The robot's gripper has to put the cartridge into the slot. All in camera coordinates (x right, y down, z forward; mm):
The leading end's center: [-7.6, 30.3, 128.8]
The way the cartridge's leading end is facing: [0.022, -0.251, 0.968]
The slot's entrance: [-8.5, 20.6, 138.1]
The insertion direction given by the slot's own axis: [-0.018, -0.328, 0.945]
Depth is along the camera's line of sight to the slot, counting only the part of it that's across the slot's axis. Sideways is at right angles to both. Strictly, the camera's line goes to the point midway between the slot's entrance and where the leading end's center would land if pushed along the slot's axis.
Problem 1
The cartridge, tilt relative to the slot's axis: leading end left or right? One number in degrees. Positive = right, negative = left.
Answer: +3
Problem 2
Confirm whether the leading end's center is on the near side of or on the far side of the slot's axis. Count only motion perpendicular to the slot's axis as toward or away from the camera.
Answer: far side
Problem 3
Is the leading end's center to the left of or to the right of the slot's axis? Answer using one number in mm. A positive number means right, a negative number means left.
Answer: +1.2
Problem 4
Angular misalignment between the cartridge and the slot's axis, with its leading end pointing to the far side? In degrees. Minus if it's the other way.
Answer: +4
